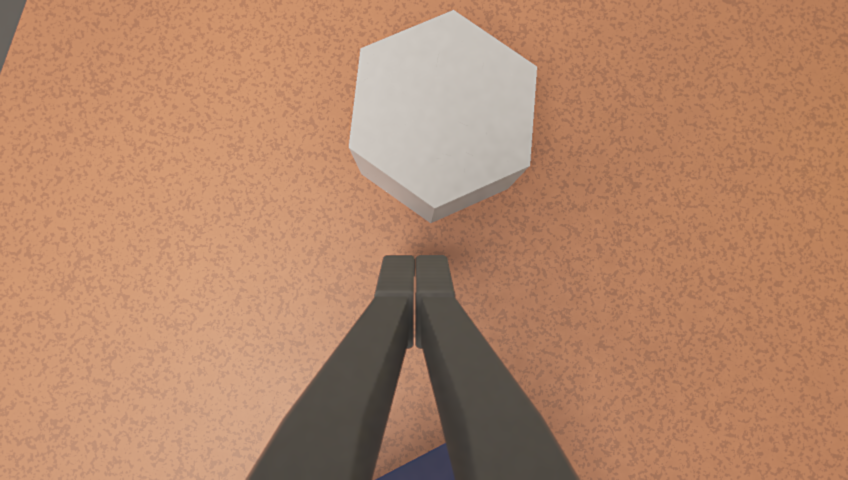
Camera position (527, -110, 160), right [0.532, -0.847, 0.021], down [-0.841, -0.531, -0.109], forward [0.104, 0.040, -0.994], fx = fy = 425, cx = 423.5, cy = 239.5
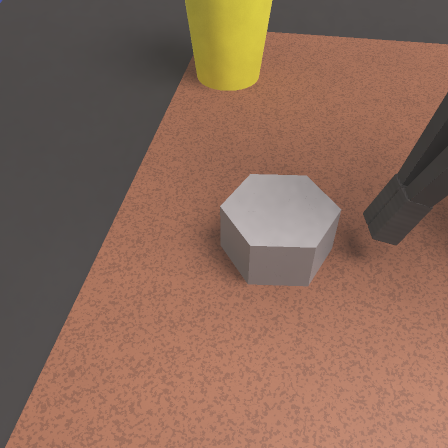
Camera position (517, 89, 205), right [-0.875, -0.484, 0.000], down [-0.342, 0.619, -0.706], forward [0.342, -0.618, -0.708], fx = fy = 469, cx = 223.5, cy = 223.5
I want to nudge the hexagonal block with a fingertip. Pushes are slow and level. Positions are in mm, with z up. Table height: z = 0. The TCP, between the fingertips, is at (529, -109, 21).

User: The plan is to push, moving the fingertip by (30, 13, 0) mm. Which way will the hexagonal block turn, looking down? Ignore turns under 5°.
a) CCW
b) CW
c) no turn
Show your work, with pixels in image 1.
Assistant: The push goes from (415, 278) to (430, 182).
In image 1, it goes mostly up.
The center of mass is at (441, 125). Projected to the push's height, it's at (442, 119).
The push's line passes through the center of mass.
Pushing up, through the center of mass, slides it with almost no turn.
Answer: c
